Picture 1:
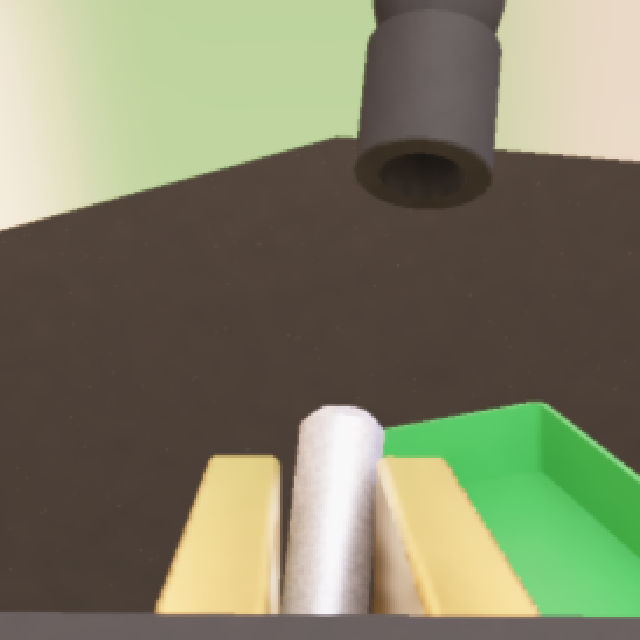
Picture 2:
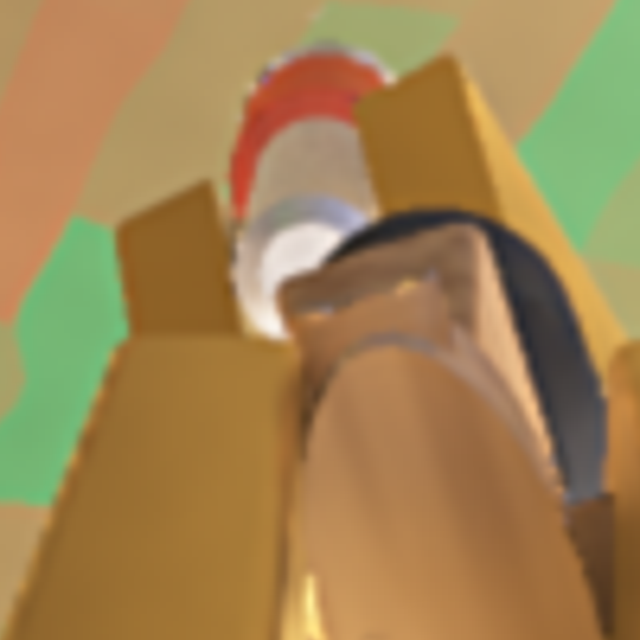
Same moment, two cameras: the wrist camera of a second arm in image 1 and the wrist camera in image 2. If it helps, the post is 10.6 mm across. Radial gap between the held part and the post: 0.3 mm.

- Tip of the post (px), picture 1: (343, 415)
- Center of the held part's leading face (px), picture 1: (422, 176)
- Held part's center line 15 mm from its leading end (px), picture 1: (432, 73)
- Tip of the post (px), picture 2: (310, 275)
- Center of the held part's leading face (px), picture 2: (434, 353)
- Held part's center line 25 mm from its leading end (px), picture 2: (441, 431)
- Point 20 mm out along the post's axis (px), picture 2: (305, 321)
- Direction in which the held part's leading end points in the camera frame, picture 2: [0.00, -0.24, 0.97]
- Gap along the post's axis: 32.0 mm
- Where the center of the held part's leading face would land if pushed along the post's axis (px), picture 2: (427, 275)
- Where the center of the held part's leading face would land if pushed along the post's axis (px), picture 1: (401, 410)
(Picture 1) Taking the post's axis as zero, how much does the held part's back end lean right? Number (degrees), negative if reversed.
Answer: 0
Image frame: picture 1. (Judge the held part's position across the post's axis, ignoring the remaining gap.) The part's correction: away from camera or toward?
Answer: Away from the camera.
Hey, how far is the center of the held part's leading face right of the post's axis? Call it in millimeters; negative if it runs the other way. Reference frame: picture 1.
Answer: 7.1
